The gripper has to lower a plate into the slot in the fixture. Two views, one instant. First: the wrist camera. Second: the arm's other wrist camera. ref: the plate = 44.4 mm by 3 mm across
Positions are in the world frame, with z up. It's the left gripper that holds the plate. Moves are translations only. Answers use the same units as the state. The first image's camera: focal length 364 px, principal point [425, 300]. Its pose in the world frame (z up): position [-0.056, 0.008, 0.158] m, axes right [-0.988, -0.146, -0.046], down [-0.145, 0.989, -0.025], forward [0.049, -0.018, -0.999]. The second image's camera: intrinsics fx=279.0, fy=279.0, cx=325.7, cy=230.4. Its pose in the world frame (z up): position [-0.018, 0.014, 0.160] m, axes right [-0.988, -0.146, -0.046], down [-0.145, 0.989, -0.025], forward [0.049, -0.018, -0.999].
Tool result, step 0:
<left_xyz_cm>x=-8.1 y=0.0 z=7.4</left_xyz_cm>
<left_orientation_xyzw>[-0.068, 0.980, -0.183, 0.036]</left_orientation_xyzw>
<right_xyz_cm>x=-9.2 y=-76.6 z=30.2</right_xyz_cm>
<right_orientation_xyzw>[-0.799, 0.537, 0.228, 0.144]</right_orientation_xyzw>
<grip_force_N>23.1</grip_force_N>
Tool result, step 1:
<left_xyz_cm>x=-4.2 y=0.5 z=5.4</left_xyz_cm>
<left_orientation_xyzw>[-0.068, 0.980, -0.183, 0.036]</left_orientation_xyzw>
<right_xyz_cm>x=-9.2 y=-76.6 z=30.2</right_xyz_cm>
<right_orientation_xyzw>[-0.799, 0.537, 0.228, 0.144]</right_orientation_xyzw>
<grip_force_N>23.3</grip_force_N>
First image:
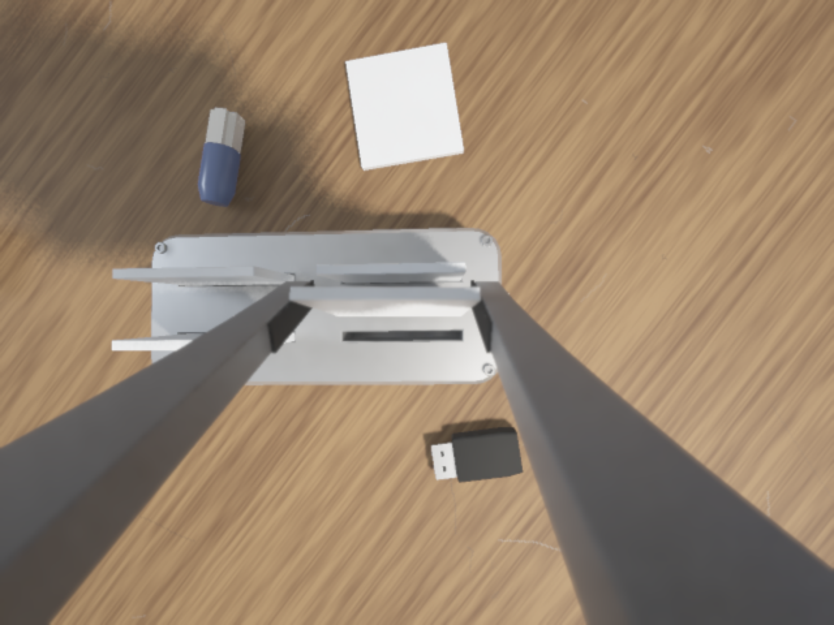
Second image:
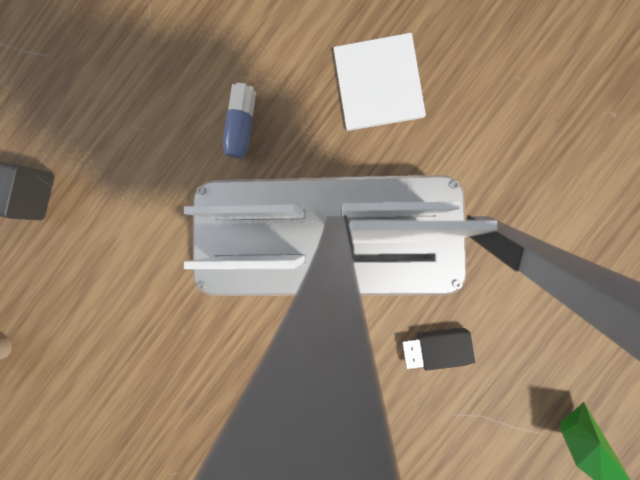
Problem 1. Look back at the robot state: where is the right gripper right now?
x=-9.2 y=-76.6 z=30.2
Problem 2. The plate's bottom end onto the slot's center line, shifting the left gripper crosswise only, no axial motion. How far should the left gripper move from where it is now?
x=-0.2 y=0.9 z=0.0
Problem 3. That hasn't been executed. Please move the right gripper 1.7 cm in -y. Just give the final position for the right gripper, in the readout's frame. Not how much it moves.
x=-9.2 y=-78.3 z=30.2
